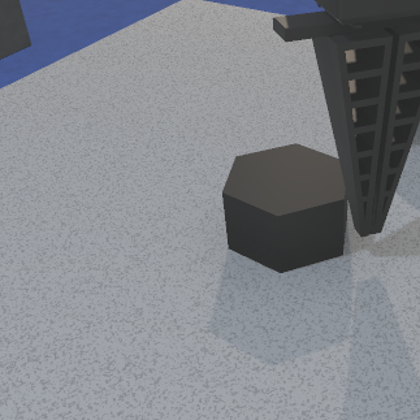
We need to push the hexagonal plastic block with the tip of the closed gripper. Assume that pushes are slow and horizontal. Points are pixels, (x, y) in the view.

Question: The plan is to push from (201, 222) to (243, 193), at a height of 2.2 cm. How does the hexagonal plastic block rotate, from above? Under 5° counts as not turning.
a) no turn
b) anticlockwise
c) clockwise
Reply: c
